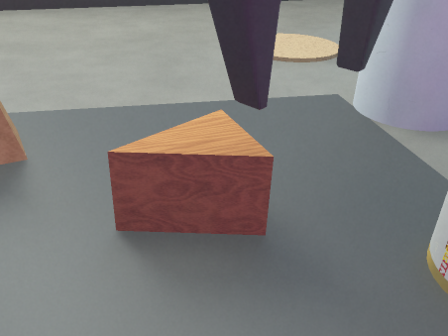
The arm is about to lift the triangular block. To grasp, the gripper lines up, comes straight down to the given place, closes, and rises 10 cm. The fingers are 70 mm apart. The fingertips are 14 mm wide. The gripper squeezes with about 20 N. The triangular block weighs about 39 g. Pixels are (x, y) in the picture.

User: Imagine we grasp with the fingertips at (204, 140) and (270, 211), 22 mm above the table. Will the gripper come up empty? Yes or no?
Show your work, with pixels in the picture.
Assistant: Way in: clear.
The fingers overlap it by 18 mm from their tips.
Width at the pads: 52 mm
Once gripped, the pads press on it about 10° from head-on.
Weight: about 39 g
Center of mass: (201, 176), 17 mm horizontally from the middle of where it's gripped
The pads can hold that.
Answer: No
